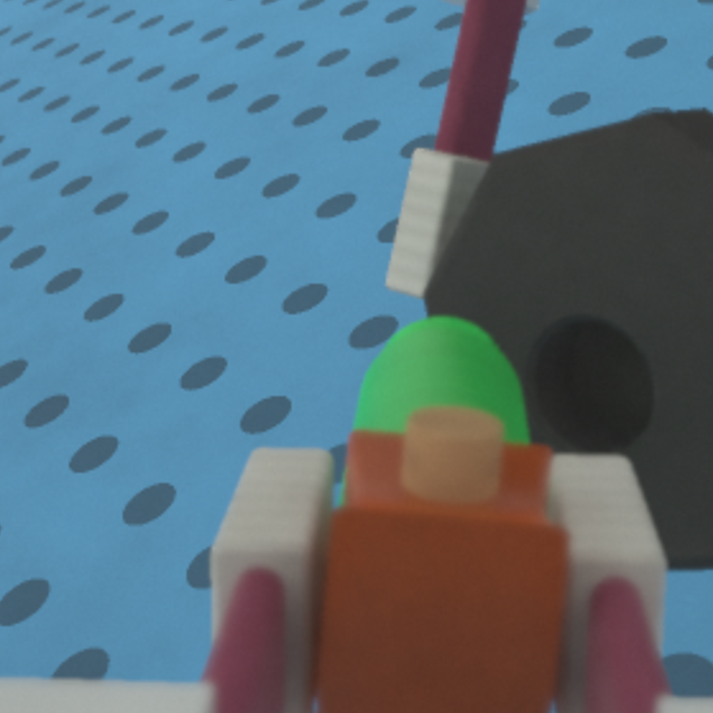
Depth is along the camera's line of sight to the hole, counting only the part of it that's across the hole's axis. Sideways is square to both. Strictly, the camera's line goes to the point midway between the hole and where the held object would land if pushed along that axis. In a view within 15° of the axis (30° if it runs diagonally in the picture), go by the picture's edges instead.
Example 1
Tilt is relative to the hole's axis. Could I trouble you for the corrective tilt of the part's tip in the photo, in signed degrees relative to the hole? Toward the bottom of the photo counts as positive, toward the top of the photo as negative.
+17°
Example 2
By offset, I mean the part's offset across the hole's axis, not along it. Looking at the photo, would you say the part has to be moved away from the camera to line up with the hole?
No
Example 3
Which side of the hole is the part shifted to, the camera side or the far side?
The far side, 10.9 mm.
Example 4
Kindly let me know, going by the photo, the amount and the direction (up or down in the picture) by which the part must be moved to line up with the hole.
Down, 6.9 mm
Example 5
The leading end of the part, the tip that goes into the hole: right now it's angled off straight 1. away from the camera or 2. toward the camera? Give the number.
1
